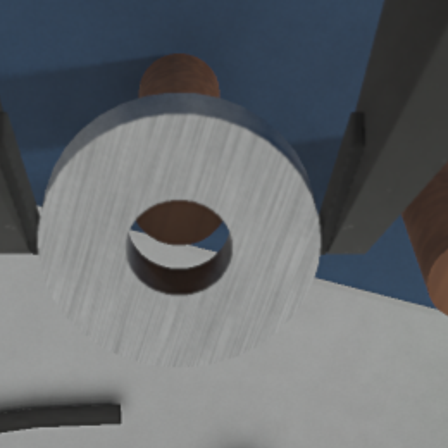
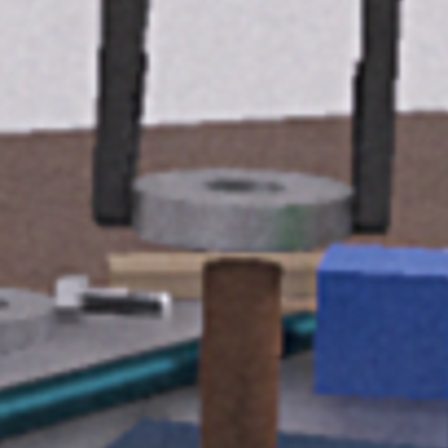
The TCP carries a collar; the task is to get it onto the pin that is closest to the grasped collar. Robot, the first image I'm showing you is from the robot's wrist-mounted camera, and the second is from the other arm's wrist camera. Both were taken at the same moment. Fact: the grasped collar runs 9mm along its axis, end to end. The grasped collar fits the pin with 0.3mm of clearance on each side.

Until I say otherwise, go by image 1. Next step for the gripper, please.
It's lined up and straight, so guide it straight on.
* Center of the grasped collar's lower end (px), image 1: (179, 222)
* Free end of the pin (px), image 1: (179, 202)
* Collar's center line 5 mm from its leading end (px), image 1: (179, 237)
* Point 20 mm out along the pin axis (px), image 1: (179, 261)
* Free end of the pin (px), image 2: (242, 265)
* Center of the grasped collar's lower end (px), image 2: (243, 231)
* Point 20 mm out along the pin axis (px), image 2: (245, 162)
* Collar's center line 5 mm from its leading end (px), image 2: (243, 205)
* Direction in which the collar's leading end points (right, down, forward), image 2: [-0.06, 0.98, 0.19]
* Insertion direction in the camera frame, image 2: [-0.06, 0.98, 0.19]
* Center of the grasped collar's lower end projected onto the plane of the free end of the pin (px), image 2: (242, 265)
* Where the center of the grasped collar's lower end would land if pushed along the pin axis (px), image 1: (179, 203)
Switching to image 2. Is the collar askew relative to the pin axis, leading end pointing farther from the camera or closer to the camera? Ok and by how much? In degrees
0 degrees
